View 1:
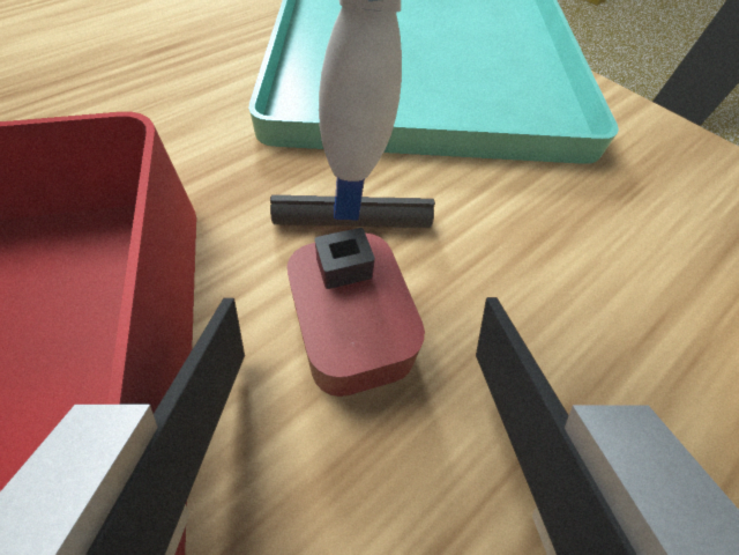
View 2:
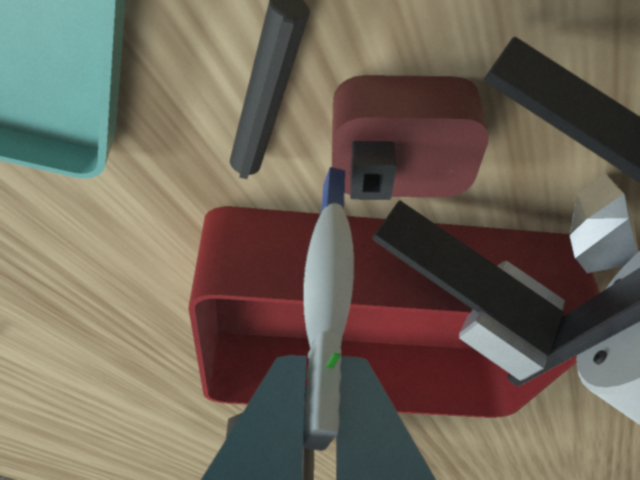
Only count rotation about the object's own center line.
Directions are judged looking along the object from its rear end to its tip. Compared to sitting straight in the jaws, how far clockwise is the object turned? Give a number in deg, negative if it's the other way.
14
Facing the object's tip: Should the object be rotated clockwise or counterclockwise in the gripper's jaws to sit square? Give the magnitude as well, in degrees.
clockwise, 14°
